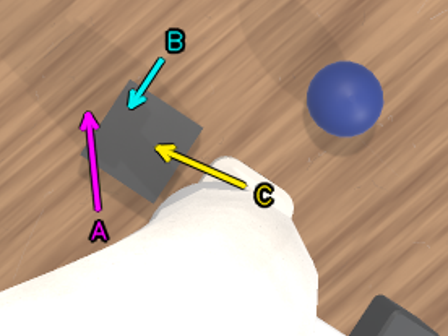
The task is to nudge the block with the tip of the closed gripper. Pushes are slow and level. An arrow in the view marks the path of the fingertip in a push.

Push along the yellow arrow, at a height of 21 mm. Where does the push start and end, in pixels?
From (243, 185) to (158, 148)

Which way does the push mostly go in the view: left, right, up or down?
left

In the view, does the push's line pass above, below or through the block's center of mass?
Through it

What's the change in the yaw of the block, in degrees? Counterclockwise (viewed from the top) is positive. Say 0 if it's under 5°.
0
